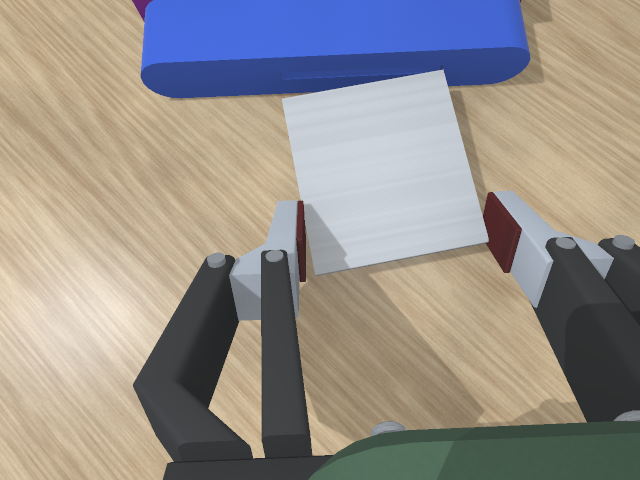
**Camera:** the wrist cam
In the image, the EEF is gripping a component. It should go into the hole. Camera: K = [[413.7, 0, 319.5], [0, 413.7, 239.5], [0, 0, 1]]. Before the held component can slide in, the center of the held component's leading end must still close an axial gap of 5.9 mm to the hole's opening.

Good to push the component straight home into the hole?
No. Tilt the component's tail end 8 degrees left and 5 degrees to the near side, pivoting on its leading end. Then slide it straight in.
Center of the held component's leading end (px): (362, 86)
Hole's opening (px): (361, 72)
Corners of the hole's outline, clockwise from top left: (279, 72), (444, 65), (440, 72), (280, 79)
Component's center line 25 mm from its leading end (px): (377, 150)
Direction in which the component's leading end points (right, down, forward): [-0.19, -0.97, 0.17]
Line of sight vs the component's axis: 62 degrees
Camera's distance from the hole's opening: 16.4 cm
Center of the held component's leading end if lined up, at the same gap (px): (362, 86)
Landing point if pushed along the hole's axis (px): (361, 72)
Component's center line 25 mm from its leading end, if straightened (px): (367, 149)
